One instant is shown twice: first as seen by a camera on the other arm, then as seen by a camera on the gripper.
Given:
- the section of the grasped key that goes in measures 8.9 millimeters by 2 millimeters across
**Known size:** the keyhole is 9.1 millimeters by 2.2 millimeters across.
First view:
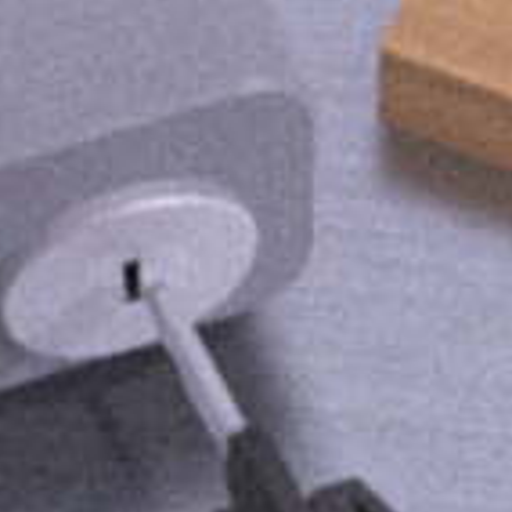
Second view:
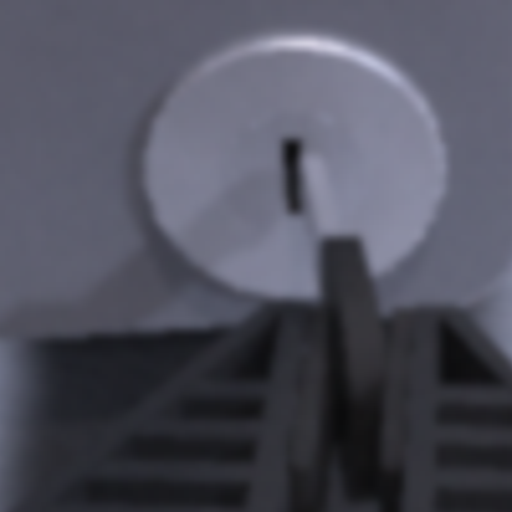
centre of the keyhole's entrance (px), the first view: (132, 281)
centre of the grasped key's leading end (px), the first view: (151, 290)
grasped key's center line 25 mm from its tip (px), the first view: (250, 474)
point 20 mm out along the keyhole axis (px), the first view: (188, 435)
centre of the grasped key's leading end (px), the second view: (309, 180)
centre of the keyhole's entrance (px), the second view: (294, 177)
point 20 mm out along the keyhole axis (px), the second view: (290, 288)
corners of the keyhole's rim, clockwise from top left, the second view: (280, 138), (302, 137), (307, 214), (286, 215)
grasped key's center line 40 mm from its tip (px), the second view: (366, 428)
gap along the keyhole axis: 2 mm
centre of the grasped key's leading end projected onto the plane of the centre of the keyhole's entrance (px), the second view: (309, 169)
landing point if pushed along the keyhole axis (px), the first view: (145, 273)
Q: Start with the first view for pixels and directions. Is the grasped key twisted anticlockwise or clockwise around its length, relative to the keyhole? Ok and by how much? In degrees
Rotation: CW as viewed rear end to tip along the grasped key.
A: clockwise, 2°
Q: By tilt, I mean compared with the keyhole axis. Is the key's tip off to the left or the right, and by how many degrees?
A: The left, 7°
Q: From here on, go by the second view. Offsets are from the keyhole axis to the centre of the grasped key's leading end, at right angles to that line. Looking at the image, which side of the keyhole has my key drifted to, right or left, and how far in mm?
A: Right, 2 mm
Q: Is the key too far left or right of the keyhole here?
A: right
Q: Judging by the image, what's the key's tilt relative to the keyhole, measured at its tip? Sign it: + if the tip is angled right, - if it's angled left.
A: -7°
